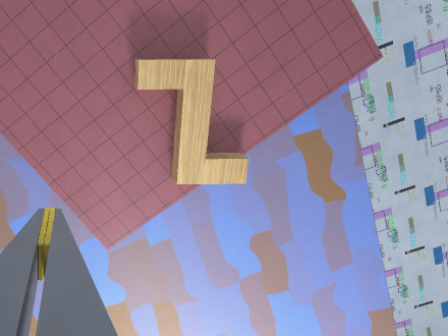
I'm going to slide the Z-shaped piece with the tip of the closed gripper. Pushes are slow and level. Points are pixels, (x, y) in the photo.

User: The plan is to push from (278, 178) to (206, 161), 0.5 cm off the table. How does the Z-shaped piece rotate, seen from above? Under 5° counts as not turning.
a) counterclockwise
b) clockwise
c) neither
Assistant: b
